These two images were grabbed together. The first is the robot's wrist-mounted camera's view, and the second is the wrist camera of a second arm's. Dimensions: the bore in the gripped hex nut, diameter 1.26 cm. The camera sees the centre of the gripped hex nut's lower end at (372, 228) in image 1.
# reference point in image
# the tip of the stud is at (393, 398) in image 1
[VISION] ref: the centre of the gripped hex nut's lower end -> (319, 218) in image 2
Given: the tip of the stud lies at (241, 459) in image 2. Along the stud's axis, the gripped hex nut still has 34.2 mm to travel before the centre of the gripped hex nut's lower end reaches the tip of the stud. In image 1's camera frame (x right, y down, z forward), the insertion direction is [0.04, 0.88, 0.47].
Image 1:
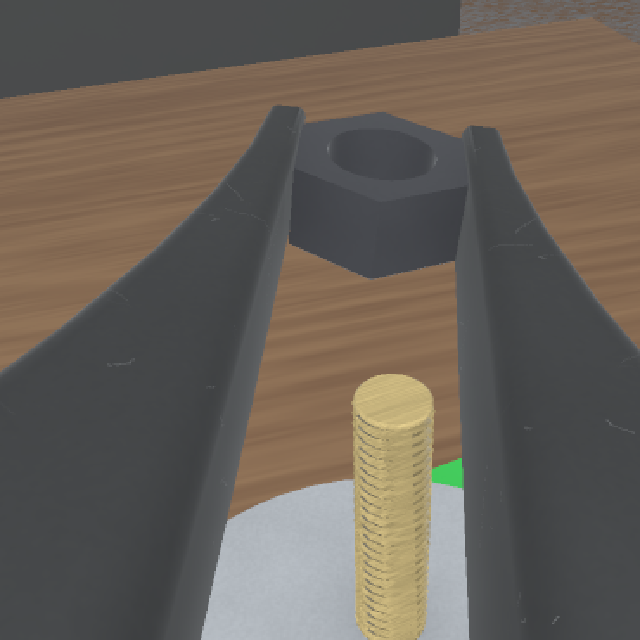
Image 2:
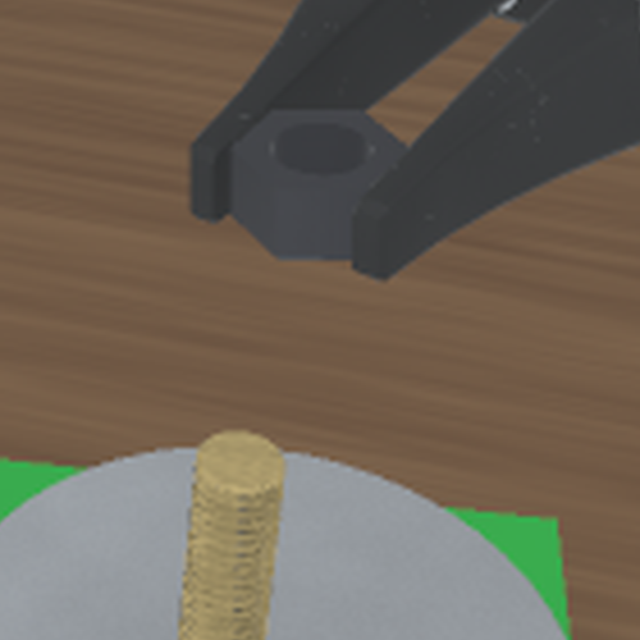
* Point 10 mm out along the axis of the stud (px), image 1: (394, 342)
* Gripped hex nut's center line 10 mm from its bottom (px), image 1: (381, 154)
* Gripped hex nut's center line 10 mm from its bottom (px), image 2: (320, 149)
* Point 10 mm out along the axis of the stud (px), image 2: (247, 399)
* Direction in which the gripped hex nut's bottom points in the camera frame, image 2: [0.04, 0.92, 0.40]
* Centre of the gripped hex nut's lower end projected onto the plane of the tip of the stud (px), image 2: (294, 430)
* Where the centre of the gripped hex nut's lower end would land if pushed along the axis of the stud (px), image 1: (372, 443)
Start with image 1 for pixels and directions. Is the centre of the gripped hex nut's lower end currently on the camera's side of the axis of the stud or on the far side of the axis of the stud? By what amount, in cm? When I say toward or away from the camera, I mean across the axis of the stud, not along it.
Camera's side, 0.91 cm
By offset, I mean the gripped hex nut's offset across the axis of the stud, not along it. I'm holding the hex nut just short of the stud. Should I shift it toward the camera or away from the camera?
I should shift it away from the camera.
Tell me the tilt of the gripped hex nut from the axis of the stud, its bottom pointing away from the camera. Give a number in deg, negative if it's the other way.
0.7
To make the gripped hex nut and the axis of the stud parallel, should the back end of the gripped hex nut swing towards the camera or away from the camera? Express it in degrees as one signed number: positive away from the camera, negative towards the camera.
0.7
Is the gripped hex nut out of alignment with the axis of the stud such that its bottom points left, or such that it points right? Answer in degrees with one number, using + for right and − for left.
-6.0
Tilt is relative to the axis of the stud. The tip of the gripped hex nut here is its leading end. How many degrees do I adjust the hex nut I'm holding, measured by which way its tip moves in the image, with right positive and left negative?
6.0°
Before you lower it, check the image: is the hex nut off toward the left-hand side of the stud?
Yes
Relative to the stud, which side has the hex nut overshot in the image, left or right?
Left
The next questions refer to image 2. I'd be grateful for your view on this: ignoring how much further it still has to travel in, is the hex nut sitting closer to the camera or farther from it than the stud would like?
farther
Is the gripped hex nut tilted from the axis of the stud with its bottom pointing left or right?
Right
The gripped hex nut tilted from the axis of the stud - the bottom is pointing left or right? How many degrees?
Right, 5.1°
